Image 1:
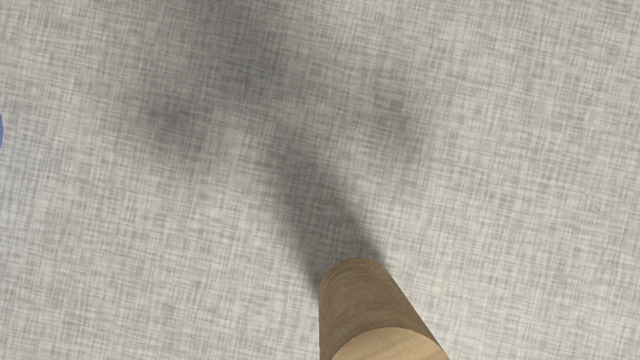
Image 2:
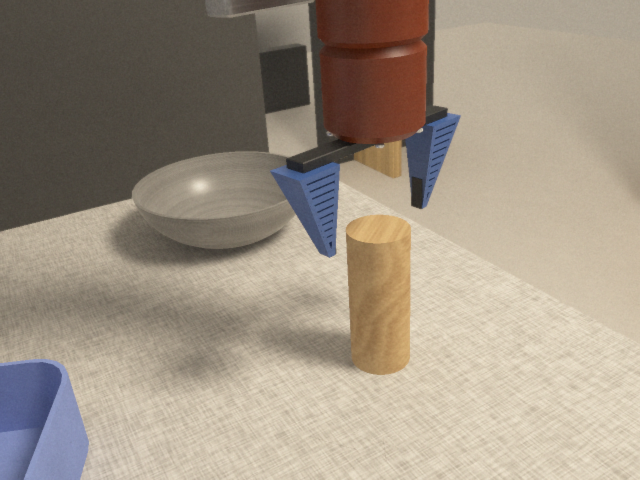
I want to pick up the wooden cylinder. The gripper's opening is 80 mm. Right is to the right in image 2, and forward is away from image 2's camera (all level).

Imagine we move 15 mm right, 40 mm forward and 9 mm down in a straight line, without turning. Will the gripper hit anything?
Yes
